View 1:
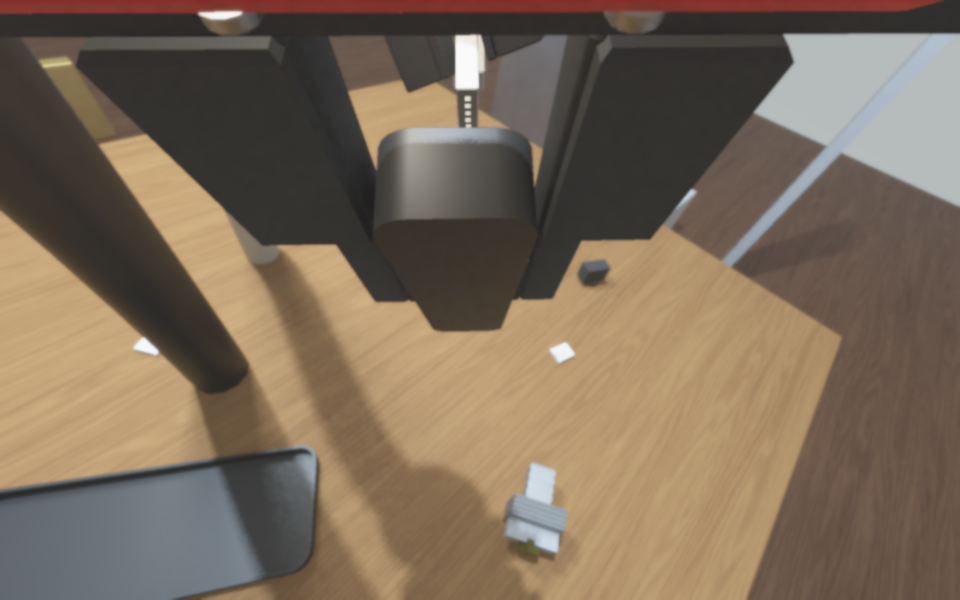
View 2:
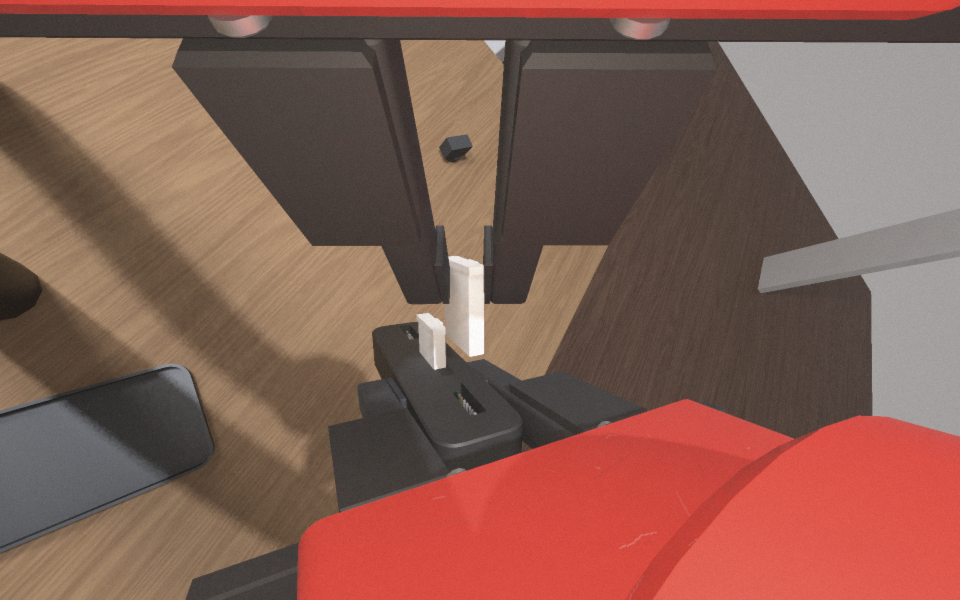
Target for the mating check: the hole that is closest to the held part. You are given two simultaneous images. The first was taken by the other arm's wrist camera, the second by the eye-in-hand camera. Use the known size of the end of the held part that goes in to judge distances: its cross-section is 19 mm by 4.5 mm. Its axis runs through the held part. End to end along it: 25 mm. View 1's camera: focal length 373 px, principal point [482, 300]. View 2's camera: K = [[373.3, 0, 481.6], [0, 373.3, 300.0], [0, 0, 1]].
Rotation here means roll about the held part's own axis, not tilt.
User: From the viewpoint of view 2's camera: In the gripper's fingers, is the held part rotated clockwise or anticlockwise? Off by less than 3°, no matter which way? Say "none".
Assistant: anticlockwise
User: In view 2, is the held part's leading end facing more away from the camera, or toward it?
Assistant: away
